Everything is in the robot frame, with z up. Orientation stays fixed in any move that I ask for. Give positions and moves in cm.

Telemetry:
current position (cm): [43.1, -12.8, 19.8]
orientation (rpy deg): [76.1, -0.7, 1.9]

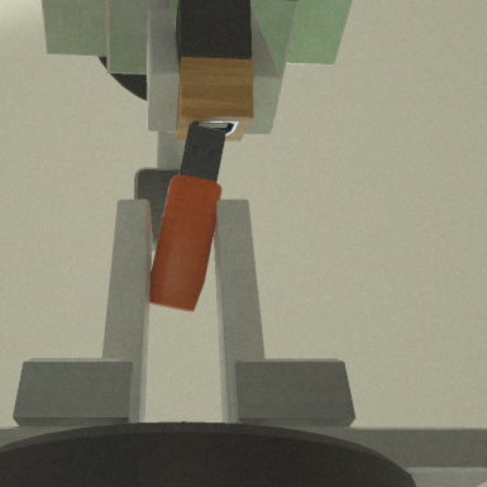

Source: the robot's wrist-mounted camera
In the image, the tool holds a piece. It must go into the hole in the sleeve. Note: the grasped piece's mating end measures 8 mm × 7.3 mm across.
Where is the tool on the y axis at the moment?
-12.8 cm
